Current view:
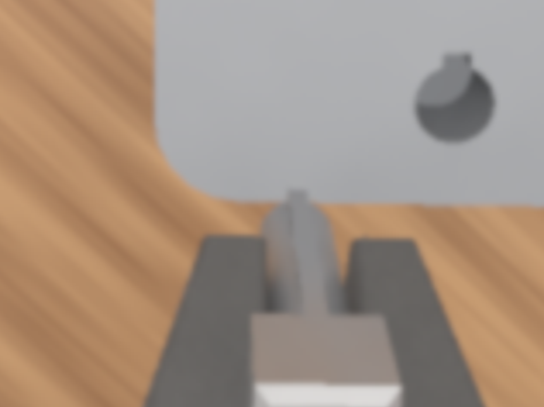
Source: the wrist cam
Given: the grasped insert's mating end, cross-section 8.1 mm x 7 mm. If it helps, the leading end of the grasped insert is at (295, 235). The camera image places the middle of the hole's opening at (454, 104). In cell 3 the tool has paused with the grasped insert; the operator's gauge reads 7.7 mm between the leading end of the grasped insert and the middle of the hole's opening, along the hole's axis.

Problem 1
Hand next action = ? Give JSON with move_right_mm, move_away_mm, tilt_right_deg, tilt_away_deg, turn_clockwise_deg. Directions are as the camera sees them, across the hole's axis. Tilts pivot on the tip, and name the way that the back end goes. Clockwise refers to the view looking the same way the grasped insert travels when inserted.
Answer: {"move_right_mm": 18.6, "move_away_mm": -5.1, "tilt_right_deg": 0, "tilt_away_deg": 0, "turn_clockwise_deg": 0}
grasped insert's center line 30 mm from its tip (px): (313, 365)
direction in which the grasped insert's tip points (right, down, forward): [0.00, -0.26, 0.96]
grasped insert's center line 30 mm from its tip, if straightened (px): (313, 365)
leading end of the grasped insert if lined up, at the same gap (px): (466, 125)
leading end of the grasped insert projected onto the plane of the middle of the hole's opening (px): (292, 209)
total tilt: 0°
